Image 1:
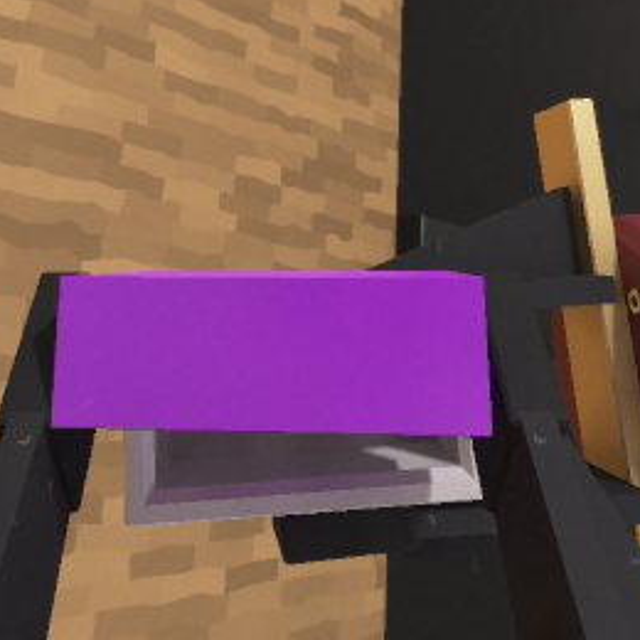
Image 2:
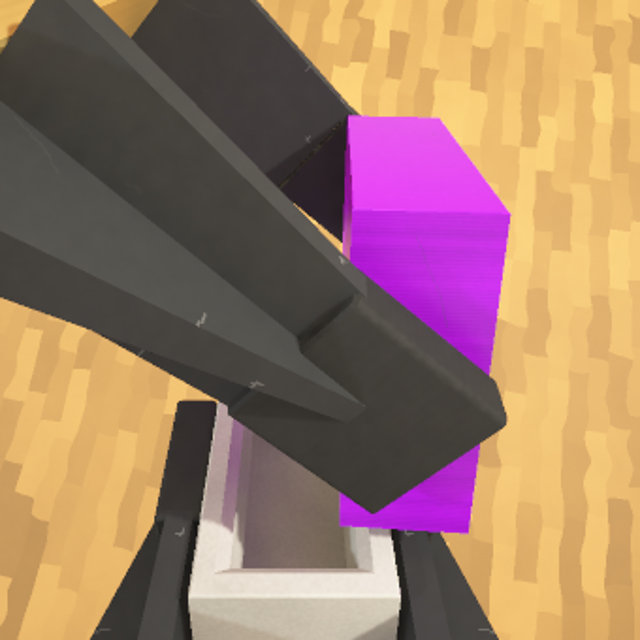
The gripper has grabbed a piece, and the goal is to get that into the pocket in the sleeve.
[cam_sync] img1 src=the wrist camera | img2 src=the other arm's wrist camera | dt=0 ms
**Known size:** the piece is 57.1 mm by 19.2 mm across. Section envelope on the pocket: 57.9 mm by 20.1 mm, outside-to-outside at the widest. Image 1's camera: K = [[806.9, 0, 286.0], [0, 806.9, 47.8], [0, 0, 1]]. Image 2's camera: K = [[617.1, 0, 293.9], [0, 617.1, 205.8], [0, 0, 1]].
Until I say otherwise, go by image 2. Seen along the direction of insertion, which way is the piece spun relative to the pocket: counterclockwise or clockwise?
It's spun clockwise.

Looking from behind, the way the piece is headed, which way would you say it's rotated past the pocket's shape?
Clockwise.

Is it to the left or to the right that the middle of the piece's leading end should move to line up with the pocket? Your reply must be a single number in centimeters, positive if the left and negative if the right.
+1.83

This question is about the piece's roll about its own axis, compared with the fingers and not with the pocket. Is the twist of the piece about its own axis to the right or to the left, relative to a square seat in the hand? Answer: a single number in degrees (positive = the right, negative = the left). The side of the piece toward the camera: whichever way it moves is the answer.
0.0

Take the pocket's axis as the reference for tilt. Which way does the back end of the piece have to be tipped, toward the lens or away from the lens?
Toward the lens

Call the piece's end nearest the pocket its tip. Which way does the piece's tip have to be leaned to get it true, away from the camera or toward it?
Away

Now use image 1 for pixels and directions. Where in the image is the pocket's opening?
(304, 422)

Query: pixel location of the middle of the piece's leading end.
(298, 322)

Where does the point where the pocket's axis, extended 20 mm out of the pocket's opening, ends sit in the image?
(308, 446)

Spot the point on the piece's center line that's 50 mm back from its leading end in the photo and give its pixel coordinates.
(266, 351)

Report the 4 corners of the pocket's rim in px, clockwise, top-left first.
(150, 377), (449, 355), (462, 468), (153, 492)

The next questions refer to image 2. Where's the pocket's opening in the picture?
(294, 419)

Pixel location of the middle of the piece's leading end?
(389, 408)

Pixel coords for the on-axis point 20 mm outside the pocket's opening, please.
(294, 337)

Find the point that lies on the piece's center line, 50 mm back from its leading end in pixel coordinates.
(406, 158)

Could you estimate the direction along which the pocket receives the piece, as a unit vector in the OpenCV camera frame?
[0.00, 0.90, 0.43]

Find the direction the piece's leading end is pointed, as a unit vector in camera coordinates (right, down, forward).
[-0.01, 0.94, 0.34]

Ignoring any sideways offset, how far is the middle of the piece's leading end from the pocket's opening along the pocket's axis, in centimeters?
0.31 cm

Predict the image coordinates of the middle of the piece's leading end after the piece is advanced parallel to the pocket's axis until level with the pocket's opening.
(388, 420)

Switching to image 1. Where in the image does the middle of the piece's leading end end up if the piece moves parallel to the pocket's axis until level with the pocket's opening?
(298, 321)
